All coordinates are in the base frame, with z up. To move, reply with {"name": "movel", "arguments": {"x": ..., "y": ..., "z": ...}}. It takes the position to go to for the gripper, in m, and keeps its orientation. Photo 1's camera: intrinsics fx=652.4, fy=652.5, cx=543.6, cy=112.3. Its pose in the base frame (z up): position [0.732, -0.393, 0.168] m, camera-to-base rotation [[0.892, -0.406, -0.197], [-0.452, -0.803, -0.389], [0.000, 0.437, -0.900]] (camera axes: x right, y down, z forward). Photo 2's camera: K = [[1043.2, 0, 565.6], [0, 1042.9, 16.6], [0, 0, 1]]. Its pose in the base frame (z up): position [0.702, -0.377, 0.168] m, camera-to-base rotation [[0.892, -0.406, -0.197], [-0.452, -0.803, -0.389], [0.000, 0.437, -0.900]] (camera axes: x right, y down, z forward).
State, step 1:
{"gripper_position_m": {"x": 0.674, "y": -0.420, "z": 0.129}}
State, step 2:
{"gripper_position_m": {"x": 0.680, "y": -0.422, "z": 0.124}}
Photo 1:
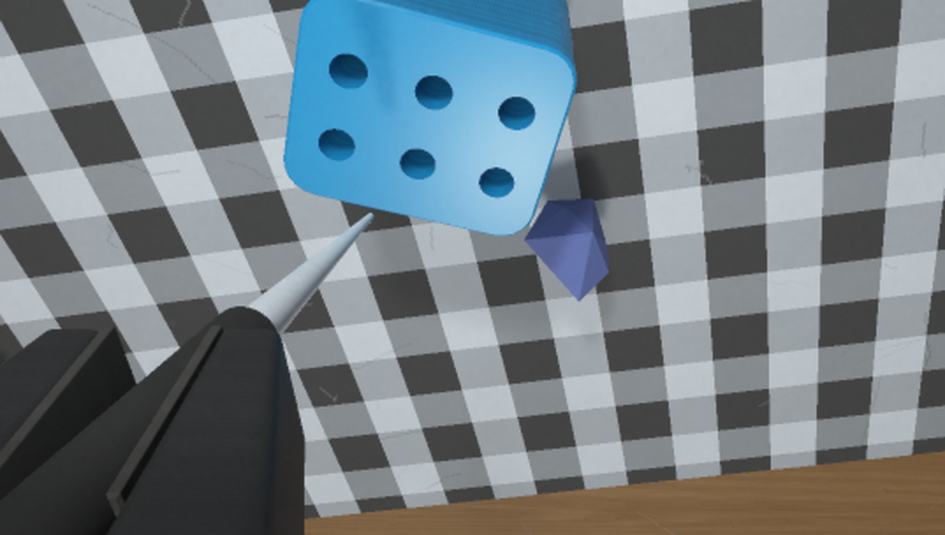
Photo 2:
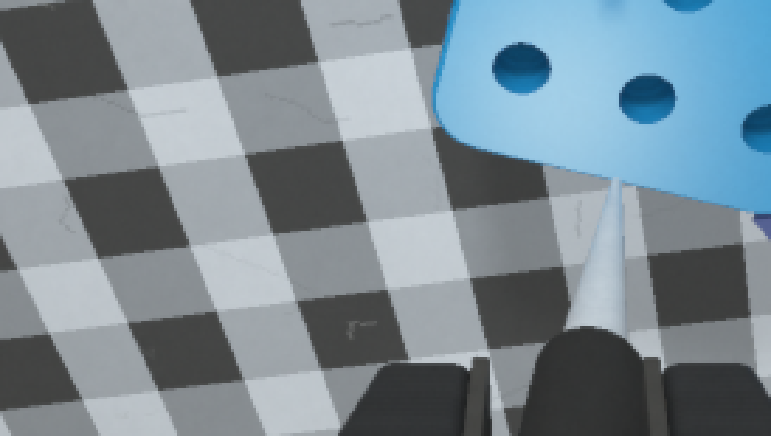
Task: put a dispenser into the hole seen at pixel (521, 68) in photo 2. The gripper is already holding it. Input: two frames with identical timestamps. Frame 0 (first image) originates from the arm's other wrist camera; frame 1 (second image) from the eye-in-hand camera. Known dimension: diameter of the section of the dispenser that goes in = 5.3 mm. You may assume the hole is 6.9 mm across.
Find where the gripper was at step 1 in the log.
{"x": 0.674, "y": -0.420, "z": 0.129}
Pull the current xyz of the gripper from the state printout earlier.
{"x": 0.680, "y": -0.422, "z": 0.124}
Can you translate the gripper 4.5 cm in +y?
{"name": "movel", "arguments": {"x": 0.680, "y": -0.377, "z": 0.124}}
